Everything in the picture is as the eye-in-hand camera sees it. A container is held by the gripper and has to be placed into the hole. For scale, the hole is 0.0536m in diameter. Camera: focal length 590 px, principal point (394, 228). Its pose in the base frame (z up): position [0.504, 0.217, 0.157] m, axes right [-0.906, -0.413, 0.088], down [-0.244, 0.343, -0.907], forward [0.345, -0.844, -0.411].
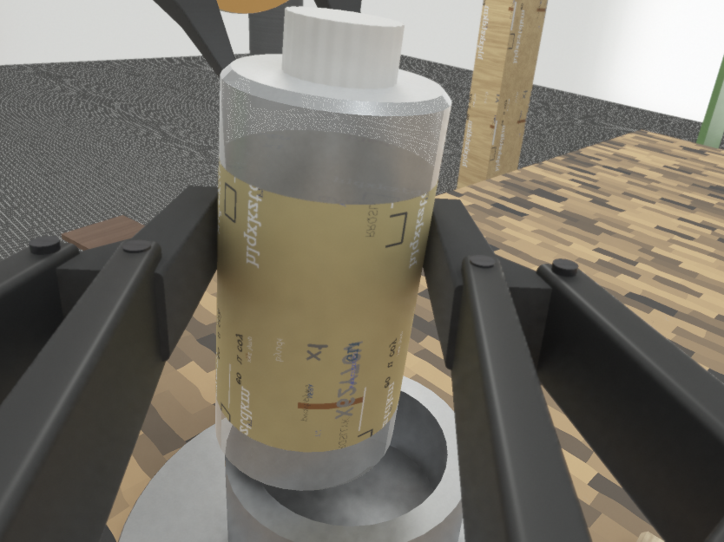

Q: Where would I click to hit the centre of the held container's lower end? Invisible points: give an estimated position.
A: (306, 424)

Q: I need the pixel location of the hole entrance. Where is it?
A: (351, 441)

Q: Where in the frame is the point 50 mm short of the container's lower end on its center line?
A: (321, 268)

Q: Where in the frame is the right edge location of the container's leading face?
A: (384, 428)

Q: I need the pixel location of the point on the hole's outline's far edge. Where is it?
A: (351, 378)

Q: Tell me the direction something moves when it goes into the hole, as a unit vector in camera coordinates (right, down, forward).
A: [-0.09, 0.91, 0.41]

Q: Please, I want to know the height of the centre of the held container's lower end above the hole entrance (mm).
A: 1 mm

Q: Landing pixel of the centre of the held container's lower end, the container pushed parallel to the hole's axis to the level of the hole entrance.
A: (305, 427)

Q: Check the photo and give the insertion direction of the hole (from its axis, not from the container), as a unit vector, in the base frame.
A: [0.00, 0.00, -1.00]

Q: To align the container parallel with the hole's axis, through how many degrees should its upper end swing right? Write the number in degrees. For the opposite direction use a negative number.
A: -3

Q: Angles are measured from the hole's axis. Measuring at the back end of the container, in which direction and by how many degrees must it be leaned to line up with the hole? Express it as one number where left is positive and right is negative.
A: +3°

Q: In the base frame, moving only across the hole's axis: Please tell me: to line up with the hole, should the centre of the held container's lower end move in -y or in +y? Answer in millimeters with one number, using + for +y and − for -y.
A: -2

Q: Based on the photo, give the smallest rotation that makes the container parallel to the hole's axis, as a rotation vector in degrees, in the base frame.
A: [-1, 3, 0]

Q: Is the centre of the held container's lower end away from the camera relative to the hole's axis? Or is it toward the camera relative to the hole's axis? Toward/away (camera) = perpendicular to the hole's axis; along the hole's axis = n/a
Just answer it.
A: away

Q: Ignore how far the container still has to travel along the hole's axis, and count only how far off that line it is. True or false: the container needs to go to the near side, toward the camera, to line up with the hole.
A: True

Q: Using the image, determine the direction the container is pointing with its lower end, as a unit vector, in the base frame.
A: [0.05, 0.02, -1.00]
